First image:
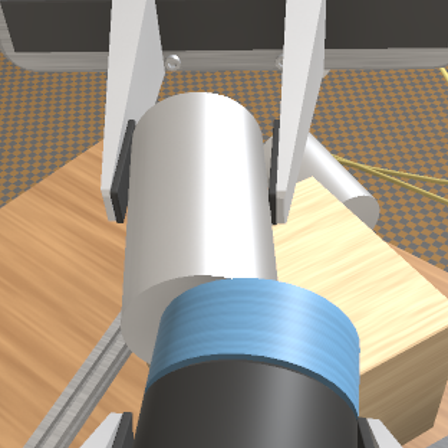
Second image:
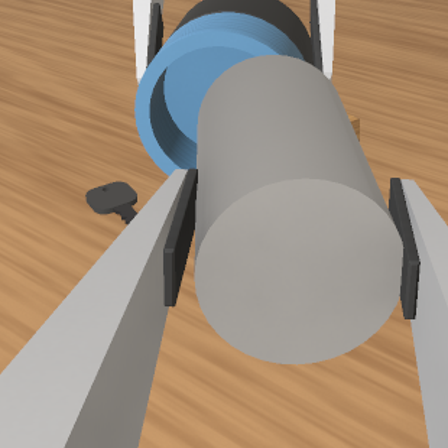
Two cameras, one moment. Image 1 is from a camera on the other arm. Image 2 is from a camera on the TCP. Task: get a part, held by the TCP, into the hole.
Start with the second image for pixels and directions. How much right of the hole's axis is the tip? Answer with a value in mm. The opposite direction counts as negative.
+11
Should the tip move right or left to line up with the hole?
left
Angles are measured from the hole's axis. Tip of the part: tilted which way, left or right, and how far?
9° to the left
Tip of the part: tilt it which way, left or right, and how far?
9° to the right
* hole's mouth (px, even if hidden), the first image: (258, 343)
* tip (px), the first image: (201, 328)
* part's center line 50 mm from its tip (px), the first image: (197, 162)
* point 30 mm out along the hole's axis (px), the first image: (271, 230)
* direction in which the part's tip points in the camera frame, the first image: [0.03, 0.75, -0.66]
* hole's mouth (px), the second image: (220, 115)
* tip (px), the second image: (271, 124)
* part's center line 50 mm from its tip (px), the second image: (296, 253)
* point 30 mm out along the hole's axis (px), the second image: (197, 177)
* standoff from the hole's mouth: 3 mm
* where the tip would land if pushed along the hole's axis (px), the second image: (272, 119)
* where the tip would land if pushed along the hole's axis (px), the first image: (199, 339)
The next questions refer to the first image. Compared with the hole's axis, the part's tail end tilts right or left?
left
